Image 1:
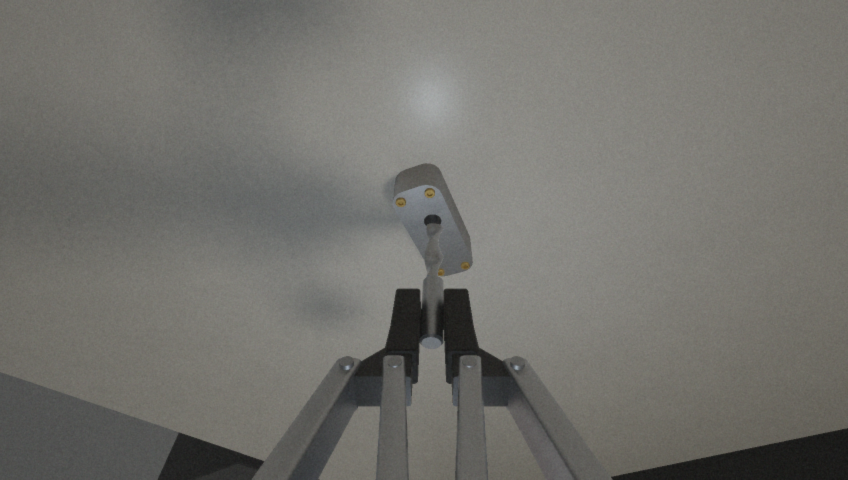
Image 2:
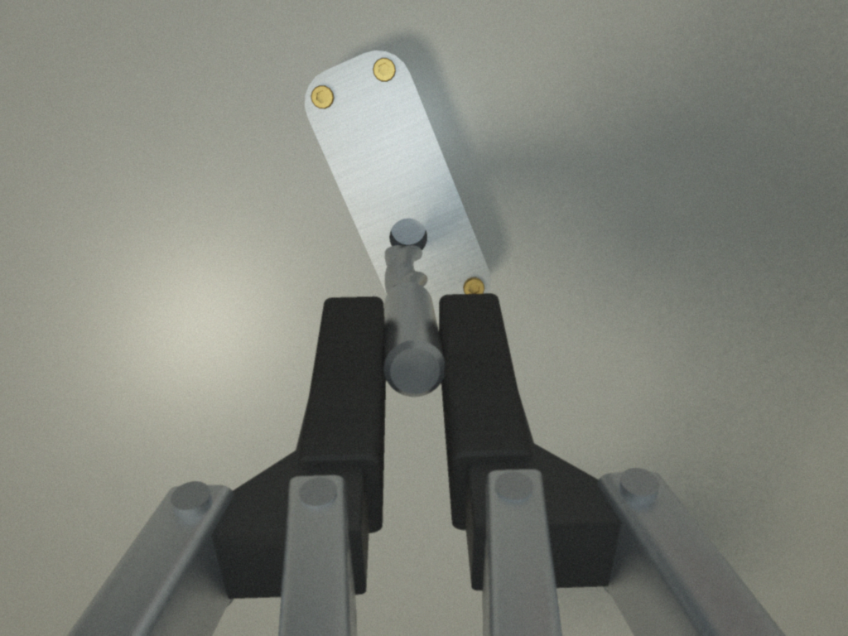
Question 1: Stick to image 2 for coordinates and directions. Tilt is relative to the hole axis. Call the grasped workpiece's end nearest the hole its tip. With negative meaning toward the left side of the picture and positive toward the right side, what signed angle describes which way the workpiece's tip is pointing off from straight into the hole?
-2°
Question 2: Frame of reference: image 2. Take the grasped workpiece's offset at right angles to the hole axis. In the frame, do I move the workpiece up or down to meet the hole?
up
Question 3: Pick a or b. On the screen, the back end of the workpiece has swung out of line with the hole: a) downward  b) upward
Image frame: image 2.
a
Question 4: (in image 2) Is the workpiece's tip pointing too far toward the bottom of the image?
No
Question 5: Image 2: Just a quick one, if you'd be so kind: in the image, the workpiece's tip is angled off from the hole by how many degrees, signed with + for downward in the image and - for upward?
-4°
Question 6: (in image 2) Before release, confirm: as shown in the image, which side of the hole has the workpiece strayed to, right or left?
Left
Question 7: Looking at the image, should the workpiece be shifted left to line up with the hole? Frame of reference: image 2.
No
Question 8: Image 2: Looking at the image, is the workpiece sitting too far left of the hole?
Yes
